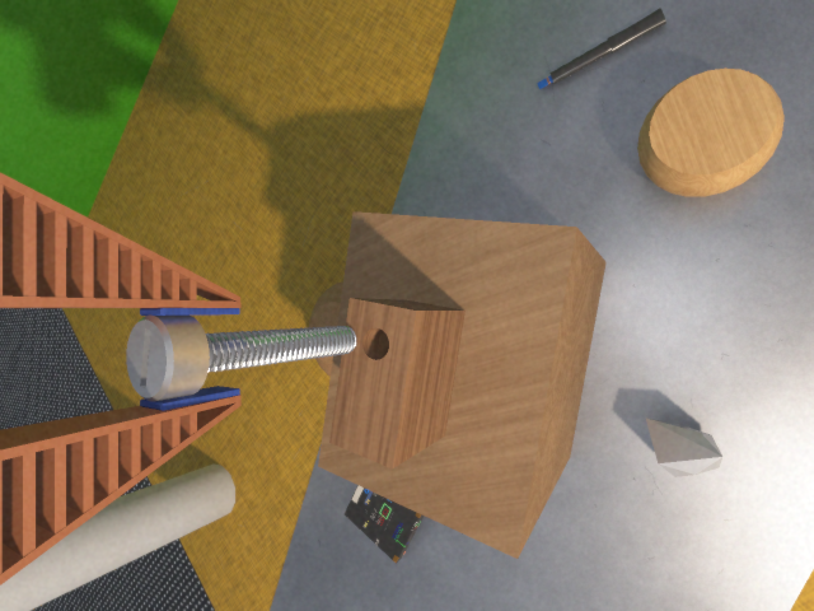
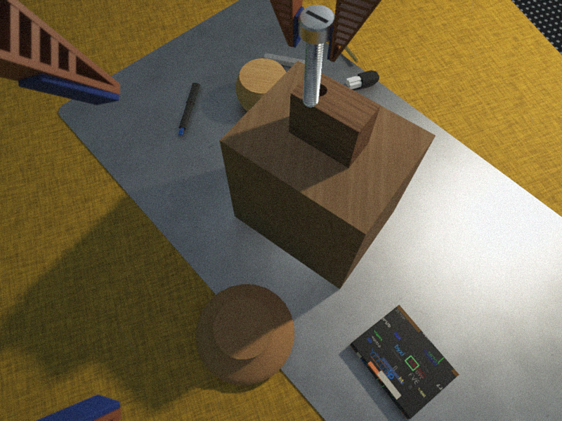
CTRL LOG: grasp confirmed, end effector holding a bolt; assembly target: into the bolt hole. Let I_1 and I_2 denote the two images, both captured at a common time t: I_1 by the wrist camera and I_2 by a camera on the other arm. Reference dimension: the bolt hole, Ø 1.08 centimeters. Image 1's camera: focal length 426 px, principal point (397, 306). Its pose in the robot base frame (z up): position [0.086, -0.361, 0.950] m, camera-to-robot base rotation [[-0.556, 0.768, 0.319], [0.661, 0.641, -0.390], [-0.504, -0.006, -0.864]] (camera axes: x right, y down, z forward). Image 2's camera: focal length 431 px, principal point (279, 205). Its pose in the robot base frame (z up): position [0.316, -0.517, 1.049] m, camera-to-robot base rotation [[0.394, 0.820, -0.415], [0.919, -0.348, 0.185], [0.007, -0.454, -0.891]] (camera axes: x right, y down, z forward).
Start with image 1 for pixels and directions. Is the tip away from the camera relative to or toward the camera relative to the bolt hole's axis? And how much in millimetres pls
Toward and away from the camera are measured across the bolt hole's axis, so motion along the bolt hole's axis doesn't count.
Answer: Away, 11.6 mm
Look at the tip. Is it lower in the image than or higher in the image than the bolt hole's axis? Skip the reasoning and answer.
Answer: Higher
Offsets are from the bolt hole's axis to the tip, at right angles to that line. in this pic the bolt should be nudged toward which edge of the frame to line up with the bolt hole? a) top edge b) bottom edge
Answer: b
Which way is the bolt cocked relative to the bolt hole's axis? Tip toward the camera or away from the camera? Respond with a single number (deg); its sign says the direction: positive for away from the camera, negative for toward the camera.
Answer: -3
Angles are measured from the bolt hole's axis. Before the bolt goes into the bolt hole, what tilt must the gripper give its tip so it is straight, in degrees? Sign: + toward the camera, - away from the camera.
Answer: -3°
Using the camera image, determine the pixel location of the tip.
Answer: (346, 339)
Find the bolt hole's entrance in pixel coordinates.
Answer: (375, 343)
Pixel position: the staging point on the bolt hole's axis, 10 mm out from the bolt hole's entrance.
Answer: (358, 346)
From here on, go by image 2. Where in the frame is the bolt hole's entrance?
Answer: (319, 90)
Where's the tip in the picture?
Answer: (310, 101)
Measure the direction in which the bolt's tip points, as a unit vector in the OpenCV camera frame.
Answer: [0.01, 0.41, 0.91]
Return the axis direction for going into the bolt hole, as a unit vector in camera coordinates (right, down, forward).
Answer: [-0.01, 0.45, 0.89]
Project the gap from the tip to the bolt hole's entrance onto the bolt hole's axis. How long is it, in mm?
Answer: 0.5 mm
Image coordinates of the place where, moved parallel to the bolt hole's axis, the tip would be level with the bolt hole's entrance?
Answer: (310, 101)
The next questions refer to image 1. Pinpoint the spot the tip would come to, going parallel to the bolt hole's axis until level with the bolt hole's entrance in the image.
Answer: (347, 339)
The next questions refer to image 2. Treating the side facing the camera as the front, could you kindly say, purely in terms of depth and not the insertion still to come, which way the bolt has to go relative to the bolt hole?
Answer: Toward the back
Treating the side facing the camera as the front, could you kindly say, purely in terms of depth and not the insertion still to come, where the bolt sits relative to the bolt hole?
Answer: In front of it
